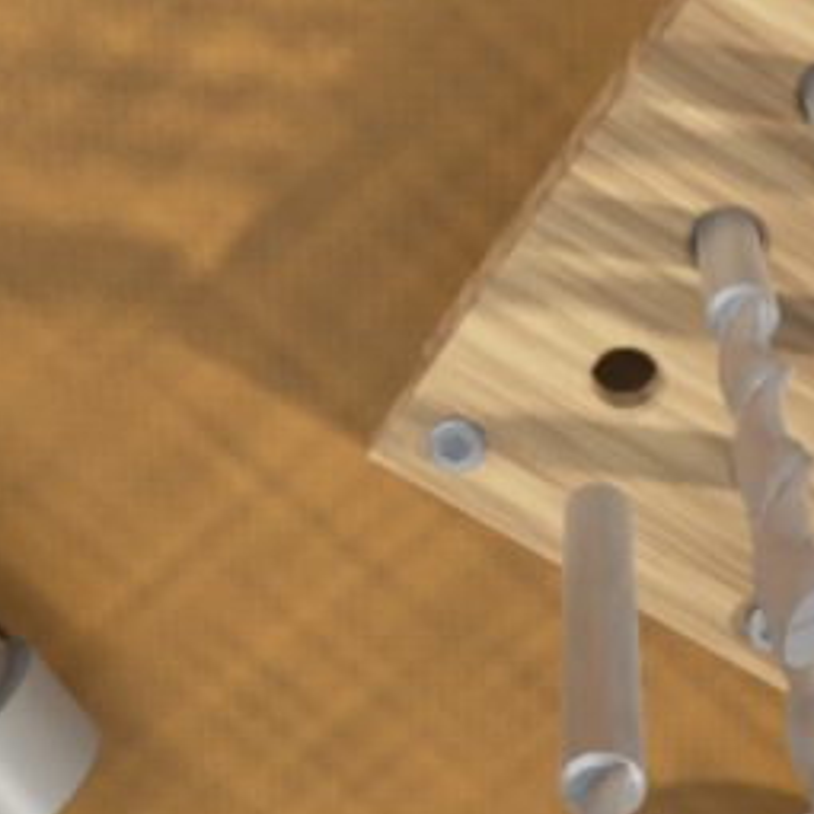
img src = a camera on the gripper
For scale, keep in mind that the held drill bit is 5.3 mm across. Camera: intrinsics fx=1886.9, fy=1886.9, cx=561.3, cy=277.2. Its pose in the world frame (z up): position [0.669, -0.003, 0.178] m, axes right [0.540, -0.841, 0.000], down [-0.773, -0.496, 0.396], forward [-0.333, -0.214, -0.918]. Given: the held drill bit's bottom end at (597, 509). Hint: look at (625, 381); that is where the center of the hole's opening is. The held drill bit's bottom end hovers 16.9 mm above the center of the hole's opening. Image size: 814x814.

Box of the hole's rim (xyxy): [590, 350, 659, 412]
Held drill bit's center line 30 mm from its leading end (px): (601, 758)

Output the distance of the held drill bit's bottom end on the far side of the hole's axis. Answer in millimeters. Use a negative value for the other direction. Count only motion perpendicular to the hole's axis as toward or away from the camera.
2.3

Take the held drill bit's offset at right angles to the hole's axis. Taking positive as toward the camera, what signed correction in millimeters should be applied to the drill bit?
+2.3 mm
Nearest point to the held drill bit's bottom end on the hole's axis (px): (631, 480)
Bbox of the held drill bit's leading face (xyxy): [570, 485, 625, 532]
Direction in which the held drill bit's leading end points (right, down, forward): [0.01, -0.40, 0.91]

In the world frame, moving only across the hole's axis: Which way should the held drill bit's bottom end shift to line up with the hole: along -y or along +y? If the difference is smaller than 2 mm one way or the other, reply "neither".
neither

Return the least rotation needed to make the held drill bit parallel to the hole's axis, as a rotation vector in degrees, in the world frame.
[0, 1, 0]
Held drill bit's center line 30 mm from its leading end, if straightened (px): (605, 755)

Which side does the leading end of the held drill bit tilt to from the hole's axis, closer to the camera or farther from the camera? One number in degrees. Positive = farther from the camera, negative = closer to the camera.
-0.5
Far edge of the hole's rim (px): (626, 412)
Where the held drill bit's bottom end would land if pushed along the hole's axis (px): (594, 407)

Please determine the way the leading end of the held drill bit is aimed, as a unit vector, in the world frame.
[0.01, 0.00, -1.00]

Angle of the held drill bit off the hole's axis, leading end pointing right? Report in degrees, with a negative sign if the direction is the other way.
0.5

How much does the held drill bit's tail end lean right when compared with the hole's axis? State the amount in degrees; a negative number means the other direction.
-0.5
